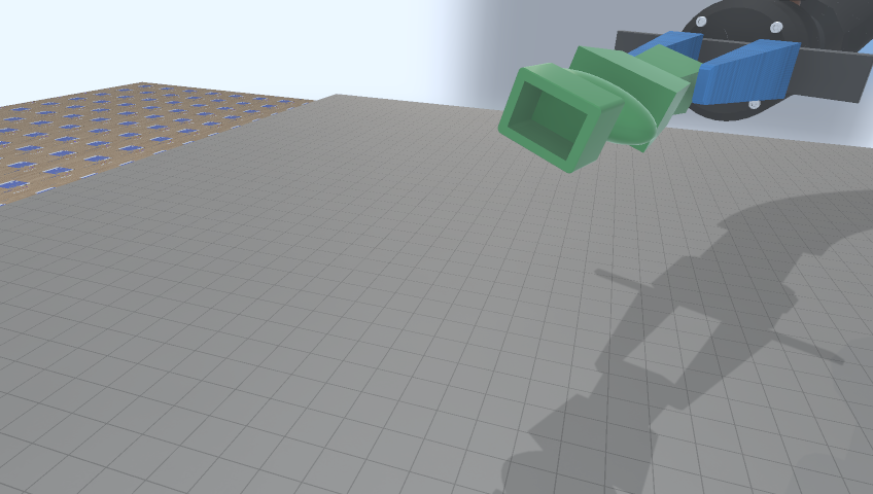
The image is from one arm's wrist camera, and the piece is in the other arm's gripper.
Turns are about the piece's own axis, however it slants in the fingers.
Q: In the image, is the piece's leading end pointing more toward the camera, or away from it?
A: toward
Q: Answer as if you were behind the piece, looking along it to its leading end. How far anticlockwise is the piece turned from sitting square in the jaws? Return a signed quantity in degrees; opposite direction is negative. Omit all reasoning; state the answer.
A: 17
